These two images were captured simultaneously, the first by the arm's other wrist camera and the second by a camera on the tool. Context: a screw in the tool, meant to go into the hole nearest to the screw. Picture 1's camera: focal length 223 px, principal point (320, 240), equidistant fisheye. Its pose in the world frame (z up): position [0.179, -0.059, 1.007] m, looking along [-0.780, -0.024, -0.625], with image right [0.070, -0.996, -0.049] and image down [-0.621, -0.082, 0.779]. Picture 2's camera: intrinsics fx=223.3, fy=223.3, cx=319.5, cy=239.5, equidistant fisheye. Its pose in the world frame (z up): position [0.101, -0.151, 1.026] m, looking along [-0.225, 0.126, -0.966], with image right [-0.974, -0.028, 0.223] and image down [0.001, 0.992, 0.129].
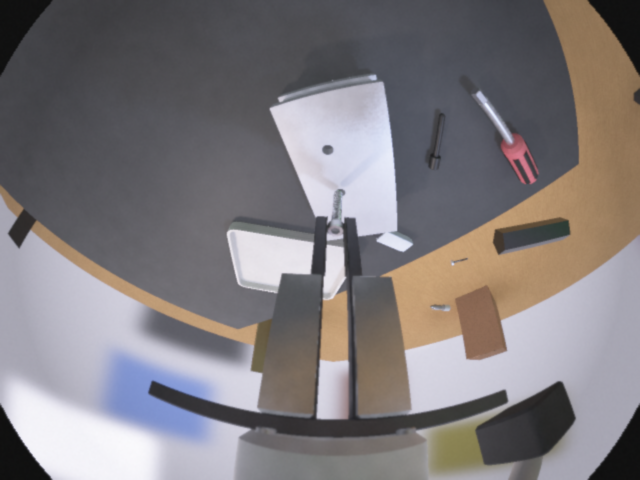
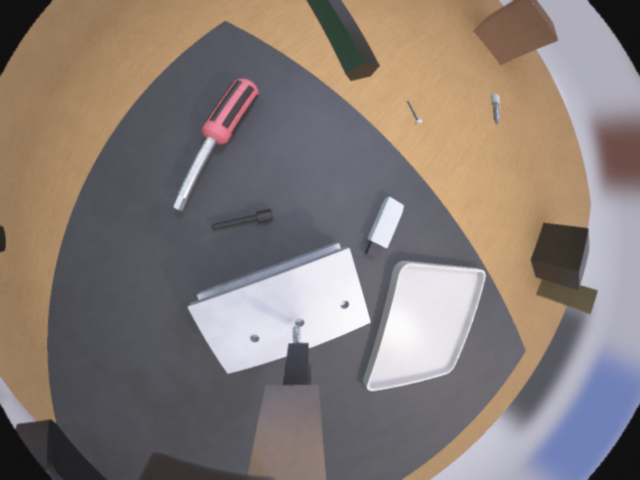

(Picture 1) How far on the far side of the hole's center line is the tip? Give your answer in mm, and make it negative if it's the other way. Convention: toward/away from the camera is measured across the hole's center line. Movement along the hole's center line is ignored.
-3.1
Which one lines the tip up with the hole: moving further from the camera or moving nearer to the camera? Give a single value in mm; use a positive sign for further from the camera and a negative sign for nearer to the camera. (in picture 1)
3.1
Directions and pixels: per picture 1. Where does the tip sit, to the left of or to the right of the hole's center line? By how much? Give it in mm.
1.6 mm left
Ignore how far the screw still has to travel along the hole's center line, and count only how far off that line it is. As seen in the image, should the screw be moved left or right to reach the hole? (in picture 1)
Right
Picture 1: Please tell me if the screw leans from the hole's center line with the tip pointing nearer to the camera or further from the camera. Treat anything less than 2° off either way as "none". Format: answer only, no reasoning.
Further
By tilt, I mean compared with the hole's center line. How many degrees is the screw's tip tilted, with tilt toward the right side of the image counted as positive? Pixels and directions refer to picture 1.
2°
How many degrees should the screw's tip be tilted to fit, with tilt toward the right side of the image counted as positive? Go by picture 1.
-2°
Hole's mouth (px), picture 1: (340, 192)
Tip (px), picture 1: (338, 193)
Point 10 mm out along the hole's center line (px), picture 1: (340, 202)
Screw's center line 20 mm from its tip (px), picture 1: (336, 211)
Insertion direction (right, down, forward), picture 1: [0.05, -0.78, 0.62]
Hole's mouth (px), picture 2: (299, 322)
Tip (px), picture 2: (296, 329)
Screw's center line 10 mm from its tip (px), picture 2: (297, 337)
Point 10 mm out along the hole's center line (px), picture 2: (301, 329)
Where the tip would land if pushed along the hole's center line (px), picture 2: (295, 325)
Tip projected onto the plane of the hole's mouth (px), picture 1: (338, 189)
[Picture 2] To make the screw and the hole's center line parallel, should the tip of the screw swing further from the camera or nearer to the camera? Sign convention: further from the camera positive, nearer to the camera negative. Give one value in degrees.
2
